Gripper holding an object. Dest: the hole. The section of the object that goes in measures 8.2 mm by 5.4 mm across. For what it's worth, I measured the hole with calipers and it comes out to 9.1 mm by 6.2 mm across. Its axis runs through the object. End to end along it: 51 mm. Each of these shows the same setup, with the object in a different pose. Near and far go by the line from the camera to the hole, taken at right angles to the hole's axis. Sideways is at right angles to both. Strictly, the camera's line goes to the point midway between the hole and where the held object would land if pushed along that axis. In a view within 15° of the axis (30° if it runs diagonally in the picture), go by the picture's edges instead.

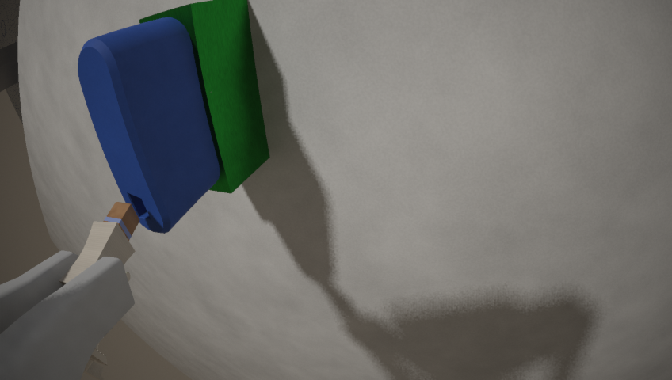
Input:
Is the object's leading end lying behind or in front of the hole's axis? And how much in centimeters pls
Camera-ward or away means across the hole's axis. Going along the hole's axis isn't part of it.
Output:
0.06 cm in front

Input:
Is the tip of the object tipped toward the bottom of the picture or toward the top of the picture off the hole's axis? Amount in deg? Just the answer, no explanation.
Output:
13° up

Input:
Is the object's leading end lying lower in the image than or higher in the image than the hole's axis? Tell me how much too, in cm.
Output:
0.12 cm higher

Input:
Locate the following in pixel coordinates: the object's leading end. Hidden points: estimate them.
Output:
[128, 211]

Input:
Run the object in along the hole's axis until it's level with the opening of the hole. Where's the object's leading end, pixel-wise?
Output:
[137, 203]

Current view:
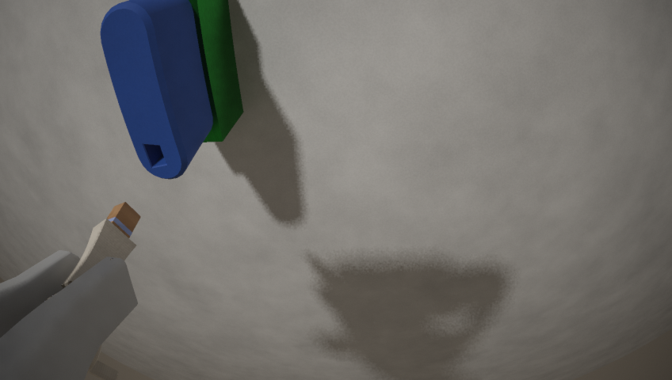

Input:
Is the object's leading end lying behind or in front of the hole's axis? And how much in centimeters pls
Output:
0.35 cm behind

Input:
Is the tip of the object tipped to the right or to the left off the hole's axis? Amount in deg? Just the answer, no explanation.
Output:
0°

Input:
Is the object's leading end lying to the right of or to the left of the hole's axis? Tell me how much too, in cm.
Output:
0.30 cm right

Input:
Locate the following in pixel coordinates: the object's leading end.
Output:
[128, 211]

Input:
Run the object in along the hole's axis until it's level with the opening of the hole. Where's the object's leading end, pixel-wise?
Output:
[157, 167]

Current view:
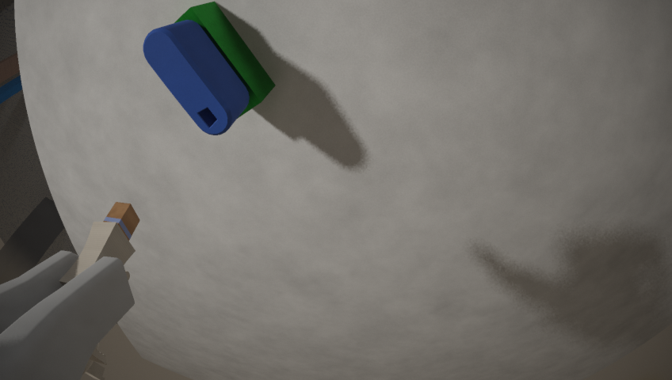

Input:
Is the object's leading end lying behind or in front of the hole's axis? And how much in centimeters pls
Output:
0.27 cm in front

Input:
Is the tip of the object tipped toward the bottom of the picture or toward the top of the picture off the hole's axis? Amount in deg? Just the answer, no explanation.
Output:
5° up

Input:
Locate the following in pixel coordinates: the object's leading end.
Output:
[128, 211]

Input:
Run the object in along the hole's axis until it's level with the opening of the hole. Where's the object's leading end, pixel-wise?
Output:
[212, 114]

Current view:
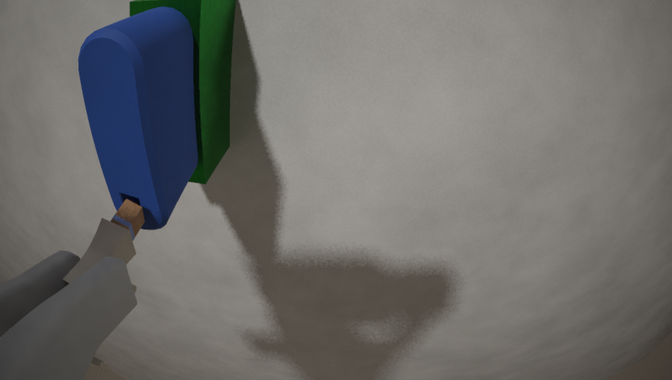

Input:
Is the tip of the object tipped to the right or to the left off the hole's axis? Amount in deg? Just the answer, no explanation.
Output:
3° right

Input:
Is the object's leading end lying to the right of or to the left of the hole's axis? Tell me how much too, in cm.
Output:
0.16 cm right

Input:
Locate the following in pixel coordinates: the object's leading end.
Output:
[136, 211]

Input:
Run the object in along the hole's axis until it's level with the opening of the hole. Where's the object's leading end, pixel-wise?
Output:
[137, 208]

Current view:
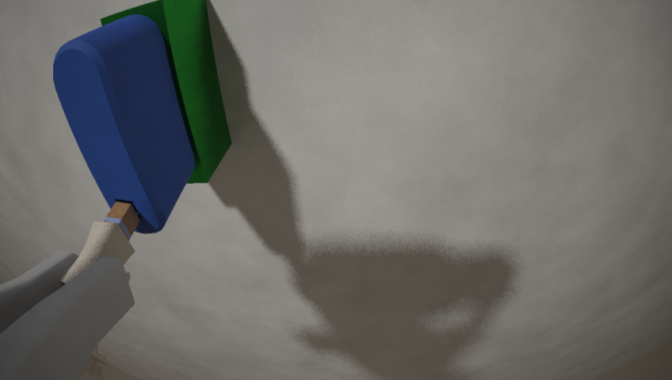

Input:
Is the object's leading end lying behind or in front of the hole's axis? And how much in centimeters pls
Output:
0.00 cm

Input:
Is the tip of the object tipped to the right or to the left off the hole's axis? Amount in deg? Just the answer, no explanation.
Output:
0°

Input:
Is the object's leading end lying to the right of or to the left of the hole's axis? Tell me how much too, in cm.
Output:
0.00 cm

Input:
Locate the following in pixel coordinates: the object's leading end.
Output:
[128, 211]

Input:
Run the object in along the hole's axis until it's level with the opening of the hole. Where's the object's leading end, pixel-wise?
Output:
[129, 211]

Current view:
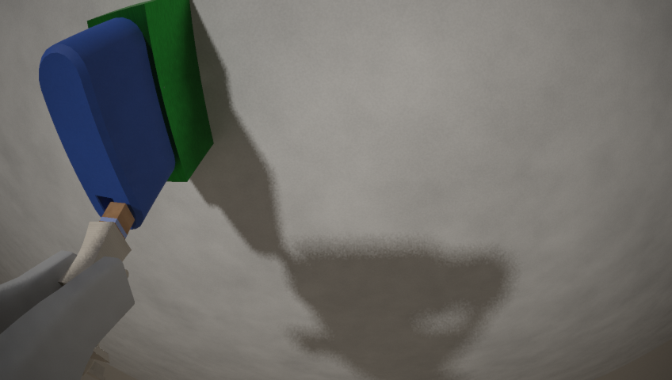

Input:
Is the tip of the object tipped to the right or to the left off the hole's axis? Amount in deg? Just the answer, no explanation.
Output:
2° left

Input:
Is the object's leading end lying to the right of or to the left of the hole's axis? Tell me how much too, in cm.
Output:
0.43 cm right

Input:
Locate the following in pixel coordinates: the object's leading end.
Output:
[123, 211]

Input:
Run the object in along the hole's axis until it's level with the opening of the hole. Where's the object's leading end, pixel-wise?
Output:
[124, 209]

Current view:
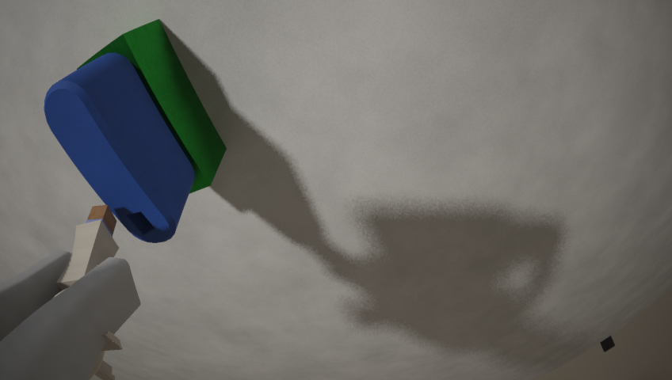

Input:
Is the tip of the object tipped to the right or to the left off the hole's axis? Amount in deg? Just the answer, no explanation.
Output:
8° left

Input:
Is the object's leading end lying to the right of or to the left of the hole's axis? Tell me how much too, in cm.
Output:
1.14 cm left

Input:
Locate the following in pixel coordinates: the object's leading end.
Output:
[105, 214]

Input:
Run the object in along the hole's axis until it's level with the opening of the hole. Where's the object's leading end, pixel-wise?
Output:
[109, 206]

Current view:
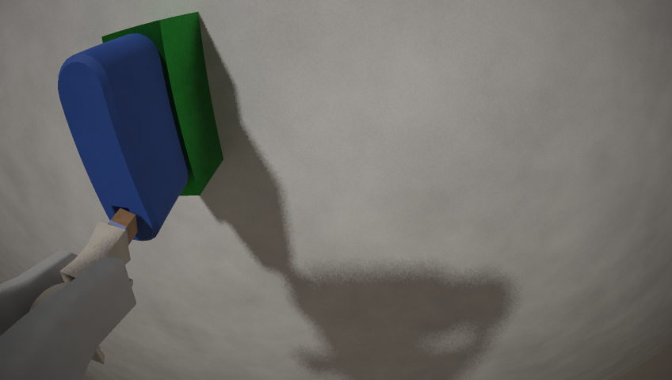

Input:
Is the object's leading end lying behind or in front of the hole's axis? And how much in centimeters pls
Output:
0.21 cm in front

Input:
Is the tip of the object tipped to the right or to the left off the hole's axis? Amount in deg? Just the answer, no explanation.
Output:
3° right

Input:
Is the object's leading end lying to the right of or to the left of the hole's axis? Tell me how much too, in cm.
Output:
0.16 cm right

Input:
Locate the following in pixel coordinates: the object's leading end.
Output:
[129, 220]

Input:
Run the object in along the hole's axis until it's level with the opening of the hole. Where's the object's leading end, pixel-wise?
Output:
[131, 218]
